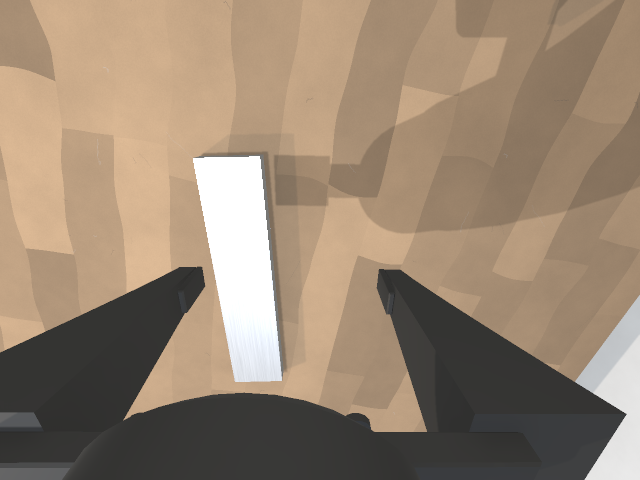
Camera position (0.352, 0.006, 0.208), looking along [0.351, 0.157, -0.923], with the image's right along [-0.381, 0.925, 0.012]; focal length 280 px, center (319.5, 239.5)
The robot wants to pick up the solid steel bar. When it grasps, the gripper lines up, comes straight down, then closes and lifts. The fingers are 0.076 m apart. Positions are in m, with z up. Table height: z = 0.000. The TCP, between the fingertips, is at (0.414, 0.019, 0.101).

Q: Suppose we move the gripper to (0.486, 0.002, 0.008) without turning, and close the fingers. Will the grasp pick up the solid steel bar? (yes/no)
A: yes

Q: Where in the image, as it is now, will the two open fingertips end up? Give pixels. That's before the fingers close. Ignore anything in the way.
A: (203, 283) and (296, 284)

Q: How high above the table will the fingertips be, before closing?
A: 0.008 m

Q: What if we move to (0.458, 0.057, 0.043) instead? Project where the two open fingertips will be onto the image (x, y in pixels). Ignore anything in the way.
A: (272, 302) and (379, 303)

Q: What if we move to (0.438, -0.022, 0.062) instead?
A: (148, 252) and (281, 253)
